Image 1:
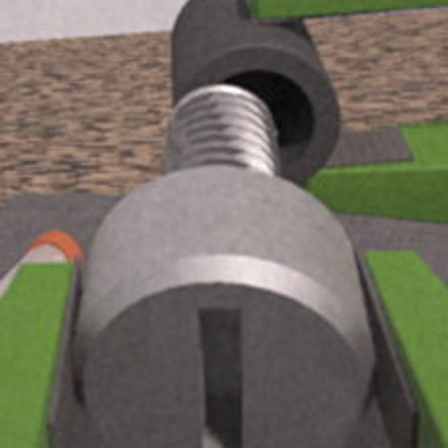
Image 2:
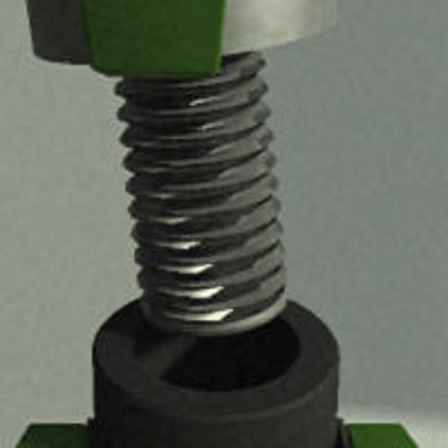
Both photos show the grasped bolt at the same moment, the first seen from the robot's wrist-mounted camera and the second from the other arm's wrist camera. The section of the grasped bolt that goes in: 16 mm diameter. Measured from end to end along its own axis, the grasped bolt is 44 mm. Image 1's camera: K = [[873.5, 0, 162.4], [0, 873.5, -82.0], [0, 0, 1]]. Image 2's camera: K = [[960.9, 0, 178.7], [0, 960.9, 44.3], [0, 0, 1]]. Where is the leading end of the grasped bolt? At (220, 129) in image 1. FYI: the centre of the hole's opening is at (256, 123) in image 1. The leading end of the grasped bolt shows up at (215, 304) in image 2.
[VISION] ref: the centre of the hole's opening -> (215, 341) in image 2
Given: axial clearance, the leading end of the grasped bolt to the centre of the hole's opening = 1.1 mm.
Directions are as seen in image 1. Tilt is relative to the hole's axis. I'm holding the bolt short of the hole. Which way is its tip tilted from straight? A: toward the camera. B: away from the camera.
A

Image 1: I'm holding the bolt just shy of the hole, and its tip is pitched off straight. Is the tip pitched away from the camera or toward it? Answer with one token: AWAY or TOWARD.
TOWARD

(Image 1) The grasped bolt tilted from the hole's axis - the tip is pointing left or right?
right

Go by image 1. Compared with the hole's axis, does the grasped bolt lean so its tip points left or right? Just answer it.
right

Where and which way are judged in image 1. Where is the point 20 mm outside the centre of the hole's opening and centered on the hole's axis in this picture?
(273, 198)

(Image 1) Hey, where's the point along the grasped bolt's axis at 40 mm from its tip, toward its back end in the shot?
(221, 354)

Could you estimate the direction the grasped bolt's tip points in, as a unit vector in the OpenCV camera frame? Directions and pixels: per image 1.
[0.06, -0.35, 0.94]

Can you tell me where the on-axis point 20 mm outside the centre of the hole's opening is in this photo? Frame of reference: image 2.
(217, 154)

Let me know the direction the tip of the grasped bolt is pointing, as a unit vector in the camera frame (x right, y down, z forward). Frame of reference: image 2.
[0.11, 0.98, 0.17]

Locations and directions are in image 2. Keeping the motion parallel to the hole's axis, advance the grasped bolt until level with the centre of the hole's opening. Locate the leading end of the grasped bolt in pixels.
(215, 314)

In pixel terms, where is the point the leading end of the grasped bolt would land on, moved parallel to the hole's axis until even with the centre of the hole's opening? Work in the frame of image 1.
(220, 126)
